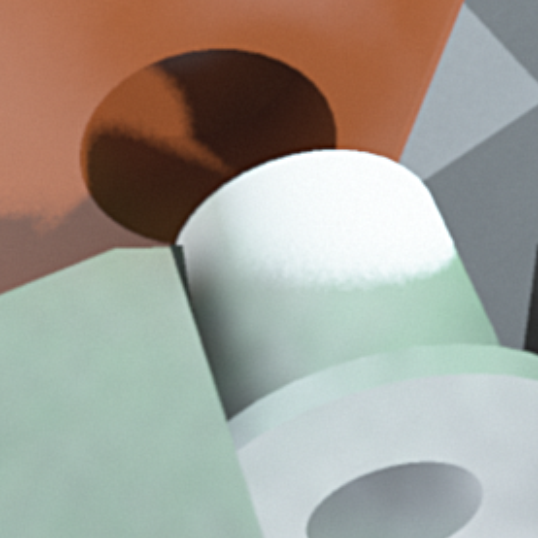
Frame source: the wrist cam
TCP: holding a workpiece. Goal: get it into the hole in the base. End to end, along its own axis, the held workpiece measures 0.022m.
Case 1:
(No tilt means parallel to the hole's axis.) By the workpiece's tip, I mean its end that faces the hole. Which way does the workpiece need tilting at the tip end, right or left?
Right

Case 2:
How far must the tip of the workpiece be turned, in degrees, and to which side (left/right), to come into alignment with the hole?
3.5 degrees, right

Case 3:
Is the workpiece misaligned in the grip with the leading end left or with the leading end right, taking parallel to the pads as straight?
left

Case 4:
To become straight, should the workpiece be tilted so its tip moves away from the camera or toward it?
It should be tilted so its tip moves away from the camera.

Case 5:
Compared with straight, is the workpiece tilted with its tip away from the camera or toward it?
It's tilted with its tip toward the camera.

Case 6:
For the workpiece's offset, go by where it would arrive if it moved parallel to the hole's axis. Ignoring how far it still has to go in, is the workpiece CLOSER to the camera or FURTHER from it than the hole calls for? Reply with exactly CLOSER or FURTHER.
FURTHER

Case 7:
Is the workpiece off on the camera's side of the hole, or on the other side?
the other side
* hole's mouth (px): [208, 154]
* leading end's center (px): [304, 251]
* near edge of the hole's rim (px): [183, 52]
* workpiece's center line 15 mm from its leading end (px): [362, 421]
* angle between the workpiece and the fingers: 21.7°
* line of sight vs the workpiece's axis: 49.6°
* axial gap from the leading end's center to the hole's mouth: 9.0 mm
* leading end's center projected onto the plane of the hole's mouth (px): [283, 172]
